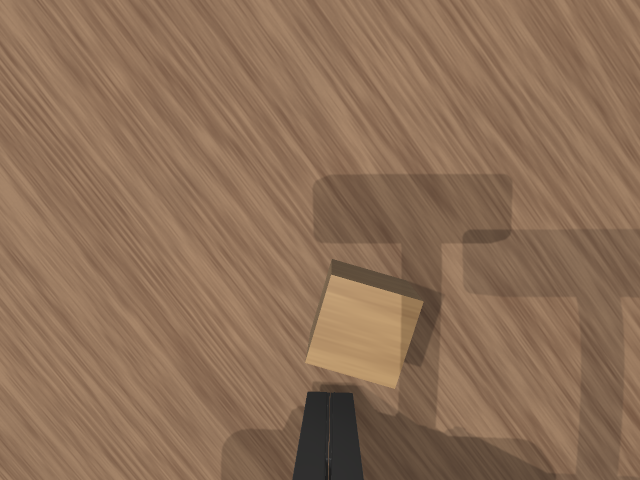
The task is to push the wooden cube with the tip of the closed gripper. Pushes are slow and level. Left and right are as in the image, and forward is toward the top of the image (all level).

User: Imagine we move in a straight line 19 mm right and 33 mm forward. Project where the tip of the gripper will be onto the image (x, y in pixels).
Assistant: (378, 330)

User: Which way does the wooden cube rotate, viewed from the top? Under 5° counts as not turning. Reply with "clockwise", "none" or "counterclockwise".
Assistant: counterclockwise

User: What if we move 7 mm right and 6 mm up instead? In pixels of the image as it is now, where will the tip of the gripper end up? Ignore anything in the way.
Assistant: (346, 420)

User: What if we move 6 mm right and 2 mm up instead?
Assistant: (345, 414)
